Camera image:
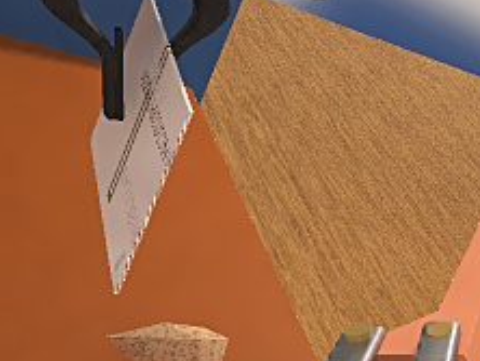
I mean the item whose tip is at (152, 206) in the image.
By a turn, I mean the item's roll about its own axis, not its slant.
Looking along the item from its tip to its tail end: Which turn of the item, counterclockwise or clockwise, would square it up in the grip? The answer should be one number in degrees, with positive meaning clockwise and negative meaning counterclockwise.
-17
